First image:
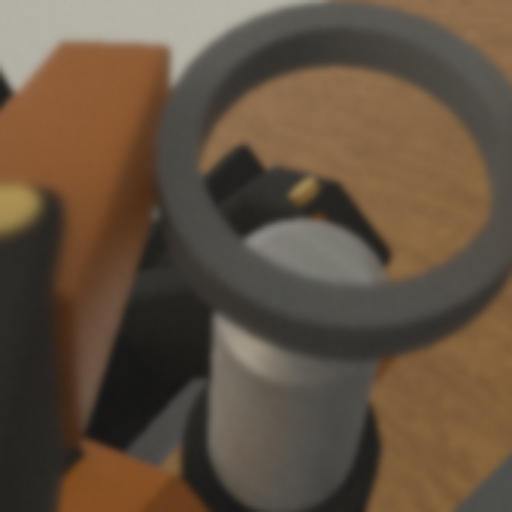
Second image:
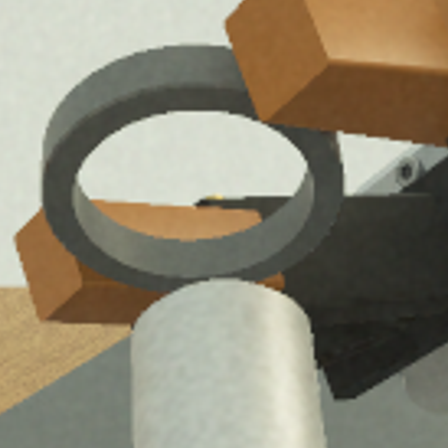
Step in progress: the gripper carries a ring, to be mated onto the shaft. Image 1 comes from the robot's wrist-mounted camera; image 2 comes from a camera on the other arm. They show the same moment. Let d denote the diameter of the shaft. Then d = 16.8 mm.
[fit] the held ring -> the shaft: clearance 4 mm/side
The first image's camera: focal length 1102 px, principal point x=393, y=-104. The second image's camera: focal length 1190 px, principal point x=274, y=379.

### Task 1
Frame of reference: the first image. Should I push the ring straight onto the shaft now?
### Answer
Yes. It's lined up and straight, so push it straight on.
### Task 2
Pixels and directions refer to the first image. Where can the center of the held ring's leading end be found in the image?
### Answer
x=346, y=181
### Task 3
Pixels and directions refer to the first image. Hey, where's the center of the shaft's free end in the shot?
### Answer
x=305, y=287
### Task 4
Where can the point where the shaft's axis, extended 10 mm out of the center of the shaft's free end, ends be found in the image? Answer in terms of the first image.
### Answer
x=314, y=229
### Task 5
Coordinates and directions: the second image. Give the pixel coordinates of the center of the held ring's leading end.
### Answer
x=194, y=200
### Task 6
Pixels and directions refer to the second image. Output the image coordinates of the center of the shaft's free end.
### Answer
x=220, y=322
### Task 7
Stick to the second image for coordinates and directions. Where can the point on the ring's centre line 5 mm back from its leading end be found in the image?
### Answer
x=192, y=165
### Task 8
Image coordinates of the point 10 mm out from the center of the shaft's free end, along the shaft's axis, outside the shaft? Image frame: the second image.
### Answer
x=214, y=242
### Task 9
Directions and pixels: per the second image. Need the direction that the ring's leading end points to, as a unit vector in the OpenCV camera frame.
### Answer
[0.09, 0.82, -0.56]
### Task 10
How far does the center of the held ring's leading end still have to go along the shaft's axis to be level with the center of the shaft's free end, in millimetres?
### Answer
16.9 mm
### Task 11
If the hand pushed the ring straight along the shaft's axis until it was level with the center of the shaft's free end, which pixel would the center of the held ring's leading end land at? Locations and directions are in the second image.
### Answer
x=203, y=331
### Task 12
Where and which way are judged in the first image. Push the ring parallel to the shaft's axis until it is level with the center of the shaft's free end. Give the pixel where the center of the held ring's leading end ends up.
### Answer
x=328, y=283
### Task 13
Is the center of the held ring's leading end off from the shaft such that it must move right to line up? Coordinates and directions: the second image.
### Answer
Yes
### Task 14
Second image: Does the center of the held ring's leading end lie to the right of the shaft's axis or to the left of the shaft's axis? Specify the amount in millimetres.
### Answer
Left, 1.7 mm
